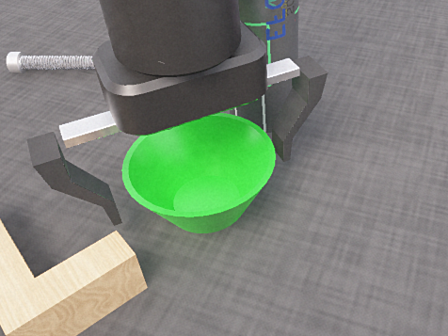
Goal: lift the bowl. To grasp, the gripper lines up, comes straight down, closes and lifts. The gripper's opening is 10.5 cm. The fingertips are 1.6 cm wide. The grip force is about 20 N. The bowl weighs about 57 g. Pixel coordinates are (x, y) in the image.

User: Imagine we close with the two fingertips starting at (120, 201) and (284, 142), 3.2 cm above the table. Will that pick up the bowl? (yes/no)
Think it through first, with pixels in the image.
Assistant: Way in: clear.
The fingers overlap it by 0.8 cm from their tips.
Width at the pads: 8.9 cm
Once gripped, the pads press on it head-on.
Weight: about 57 g
Center of mass: (204, 183), 0.4 cm horizontally from the middle of where it's gripped
The pads can hold that.
Answer: yes
